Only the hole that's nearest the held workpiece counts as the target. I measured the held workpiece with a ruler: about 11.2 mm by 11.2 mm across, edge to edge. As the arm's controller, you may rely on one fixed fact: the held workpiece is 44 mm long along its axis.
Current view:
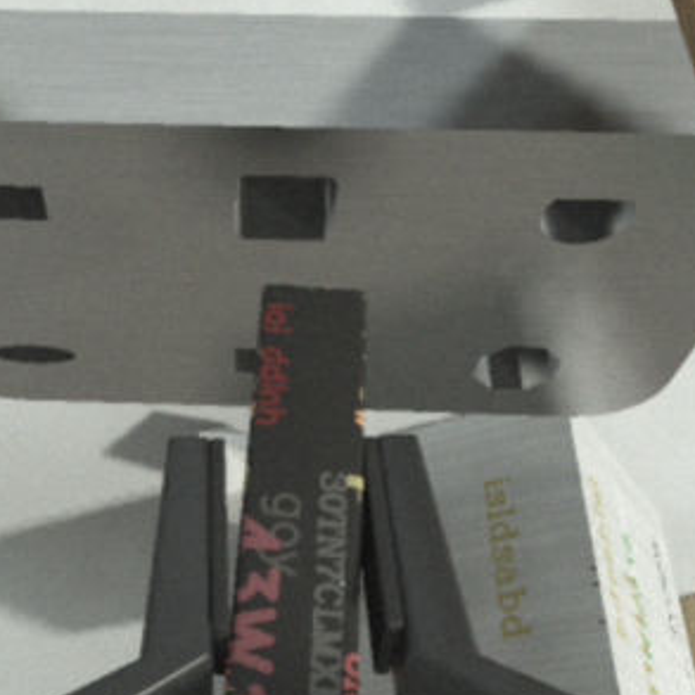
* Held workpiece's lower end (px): [311, 312]
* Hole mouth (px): [285, 209]
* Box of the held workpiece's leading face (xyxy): [266, 282, 359, 339]
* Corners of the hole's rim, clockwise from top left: [237, 174], [339, 177], [329, 241], [235, 239]
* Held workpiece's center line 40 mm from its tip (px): [289, 677]
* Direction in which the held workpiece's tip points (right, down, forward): [0.11, -0.82, 0.55]
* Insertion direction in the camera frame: [0.04, -0.83, 0.56]
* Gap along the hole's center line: 21.8 mm
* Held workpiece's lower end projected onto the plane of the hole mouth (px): [308, 166]
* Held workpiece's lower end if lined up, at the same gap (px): [285, 350]
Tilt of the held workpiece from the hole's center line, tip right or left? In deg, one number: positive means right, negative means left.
4
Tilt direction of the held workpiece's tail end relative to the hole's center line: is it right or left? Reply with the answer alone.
Left
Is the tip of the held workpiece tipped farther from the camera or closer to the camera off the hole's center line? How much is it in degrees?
0°
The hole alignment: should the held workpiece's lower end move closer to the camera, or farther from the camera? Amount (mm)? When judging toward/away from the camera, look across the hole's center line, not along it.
Farther, 7.9 mm
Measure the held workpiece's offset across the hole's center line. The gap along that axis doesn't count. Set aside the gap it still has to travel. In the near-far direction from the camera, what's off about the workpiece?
It's too near the camera.
